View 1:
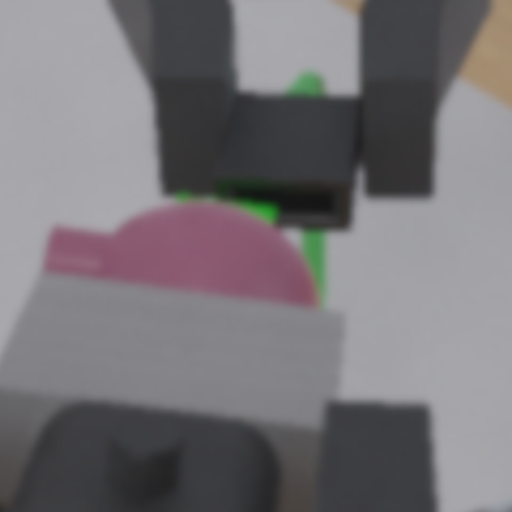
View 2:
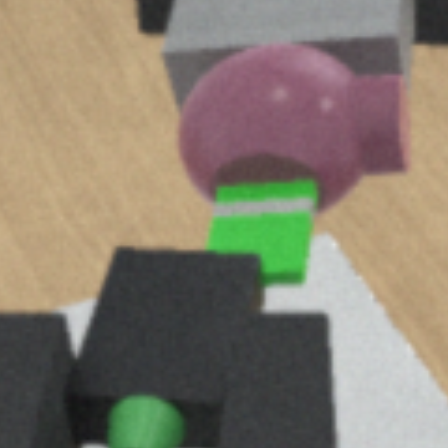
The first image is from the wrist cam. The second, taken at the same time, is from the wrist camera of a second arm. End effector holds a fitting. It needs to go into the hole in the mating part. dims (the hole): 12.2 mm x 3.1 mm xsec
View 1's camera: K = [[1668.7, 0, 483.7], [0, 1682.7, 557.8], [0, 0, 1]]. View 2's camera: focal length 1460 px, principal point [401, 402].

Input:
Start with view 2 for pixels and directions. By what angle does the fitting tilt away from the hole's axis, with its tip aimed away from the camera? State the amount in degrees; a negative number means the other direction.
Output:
5

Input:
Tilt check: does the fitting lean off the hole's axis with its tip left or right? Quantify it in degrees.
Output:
Right, 3 degrees

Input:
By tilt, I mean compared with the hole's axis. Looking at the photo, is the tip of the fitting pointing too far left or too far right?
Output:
It's pointing too far right.

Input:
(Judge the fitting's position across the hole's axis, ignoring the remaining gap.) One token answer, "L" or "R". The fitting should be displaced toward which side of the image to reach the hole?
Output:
L
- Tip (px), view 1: [226, 210]
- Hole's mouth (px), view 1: [283, 204]
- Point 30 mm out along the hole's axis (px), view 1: [257, 337]
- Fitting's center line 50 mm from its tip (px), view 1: [173, 411]
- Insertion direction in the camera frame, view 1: [0.00, -0.62, 0.79]
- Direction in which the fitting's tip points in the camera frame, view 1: [-0.03, -0.54, 0.84]
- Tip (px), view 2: [252, 280]
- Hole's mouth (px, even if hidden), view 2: [191, 273]
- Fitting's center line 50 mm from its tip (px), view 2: [296, 18]
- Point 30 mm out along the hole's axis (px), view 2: [234, 124]
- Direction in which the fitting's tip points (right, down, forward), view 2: [-0.05, 0.75, -0.66]
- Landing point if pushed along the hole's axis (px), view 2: [252, 282]
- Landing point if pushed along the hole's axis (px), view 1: [226, 209]
